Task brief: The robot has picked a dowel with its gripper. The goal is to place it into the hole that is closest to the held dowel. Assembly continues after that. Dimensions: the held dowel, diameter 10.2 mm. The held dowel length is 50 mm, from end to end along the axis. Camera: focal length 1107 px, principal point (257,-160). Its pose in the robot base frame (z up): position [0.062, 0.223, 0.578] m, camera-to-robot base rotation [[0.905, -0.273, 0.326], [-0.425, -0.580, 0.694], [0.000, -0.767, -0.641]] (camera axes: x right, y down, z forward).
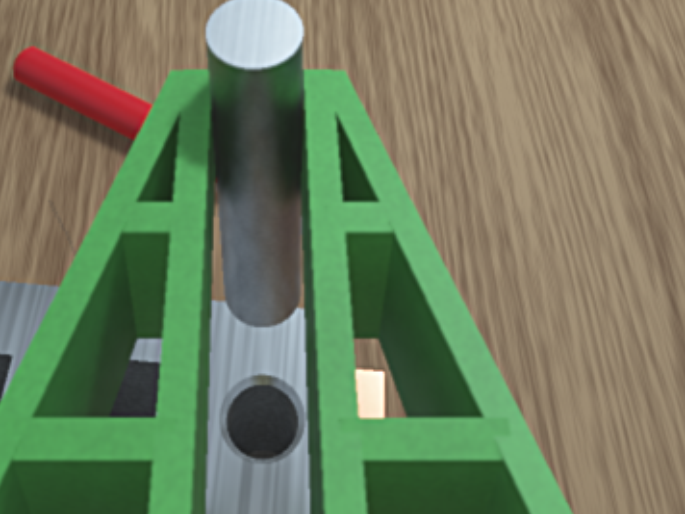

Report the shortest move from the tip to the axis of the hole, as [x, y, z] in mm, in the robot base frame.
[-1.4, -3.0, 0.0]

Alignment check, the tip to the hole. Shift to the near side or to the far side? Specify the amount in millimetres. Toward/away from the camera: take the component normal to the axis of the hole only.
near side, 3 mm

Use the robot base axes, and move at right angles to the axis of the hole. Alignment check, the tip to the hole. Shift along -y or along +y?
-y

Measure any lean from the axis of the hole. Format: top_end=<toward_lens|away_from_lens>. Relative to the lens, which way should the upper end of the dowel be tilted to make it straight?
top_end=toward_lens

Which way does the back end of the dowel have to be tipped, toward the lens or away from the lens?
Toward the lens

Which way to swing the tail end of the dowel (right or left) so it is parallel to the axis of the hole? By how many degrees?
right, 1 degree

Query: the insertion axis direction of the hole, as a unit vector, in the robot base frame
[0.00, 0.00, -1.00]

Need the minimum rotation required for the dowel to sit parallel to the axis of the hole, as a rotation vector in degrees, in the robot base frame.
[2, 0, 0]

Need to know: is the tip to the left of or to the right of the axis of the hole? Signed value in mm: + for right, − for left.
0

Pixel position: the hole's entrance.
(262,418)

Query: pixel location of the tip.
(262,290)

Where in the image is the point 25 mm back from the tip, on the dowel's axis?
(259,177)

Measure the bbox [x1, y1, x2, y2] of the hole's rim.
[226, 381, 298, 456]

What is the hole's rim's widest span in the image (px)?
75 px

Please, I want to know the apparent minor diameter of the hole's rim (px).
72 px

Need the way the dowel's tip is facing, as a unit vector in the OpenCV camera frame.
[0.02, 0.79, 0.62]

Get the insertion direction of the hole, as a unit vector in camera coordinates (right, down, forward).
[0.00, 0.77, 0.64]

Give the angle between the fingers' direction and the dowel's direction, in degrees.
92 degrees

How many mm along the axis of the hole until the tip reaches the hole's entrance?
31 mm

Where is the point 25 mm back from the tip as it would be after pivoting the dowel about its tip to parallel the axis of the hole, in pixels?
(263,183)

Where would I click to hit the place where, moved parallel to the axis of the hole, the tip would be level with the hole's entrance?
(262,394)

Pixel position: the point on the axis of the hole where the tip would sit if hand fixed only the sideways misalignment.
(262,315)
